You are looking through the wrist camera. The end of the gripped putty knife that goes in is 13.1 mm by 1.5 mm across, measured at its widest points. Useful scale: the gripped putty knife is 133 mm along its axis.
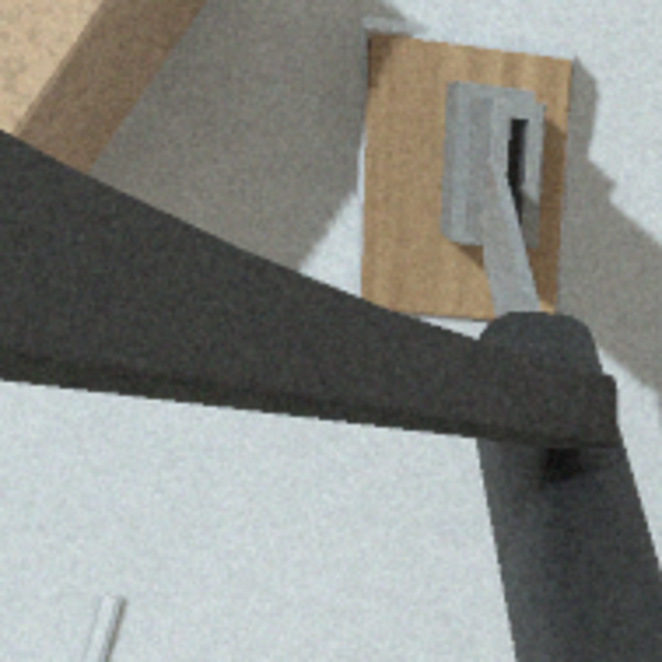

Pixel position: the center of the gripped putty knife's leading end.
[487, 188]

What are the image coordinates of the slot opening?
[515, 174]

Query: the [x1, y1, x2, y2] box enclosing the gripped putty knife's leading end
[482, 159, 493, 217]

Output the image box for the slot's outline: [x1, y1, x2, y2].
[503, 117, 528, 230]

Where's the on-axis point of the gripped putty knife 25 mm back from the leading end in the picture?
[510, 285]

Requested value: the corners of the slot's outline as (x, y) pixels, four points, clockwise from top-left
[510, 117], [528, 119], [521, 230], [503, 228]

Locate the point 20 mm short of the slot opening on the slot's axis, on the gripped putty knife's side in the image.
[536, 180]

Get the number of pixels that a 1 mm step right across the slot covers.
7.7

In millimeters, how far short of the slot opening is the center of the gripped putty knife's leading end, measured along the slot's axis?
Hard to tell from nearly end-on: probably 0 to 24 mm. A look from the side would help.

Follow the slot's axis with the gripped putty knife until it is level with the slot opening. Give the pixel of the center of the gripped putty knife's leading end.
[485, 187]

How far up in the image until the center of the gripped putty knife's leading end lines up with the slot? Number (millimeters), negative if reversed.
+1.6

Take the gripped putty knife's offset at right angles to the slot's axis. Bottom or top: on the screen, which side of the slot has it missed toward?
bottom

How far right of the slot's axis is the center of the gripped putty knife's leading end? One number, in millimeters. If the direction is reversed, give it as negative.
-4.1

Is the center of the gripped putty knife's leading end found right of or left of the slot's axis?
left

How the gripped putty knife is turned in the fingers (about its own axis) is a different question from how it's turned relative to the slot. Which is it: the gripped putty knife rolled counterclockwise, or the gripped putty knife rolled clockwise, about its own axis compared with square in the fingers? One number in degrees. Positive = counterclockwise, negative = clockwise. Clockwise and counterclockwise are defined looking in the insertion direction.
+0.8

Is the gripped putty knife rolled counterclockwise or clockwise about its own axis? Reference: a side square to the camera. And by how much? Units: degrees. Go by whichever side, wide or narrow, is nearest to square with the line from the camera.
16.9° clockwise

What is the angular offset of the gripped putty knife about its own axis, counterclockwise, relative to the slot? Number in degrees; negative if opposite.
+1.0

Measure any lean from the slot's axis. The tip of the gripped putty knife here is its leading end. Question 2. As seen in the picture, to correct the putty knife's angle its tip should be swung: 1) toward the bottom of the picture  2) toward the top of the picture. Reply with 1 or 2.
1

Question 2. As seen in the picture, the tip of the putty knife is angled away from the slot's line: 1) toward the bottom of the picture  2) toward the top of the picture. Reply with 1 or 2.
2
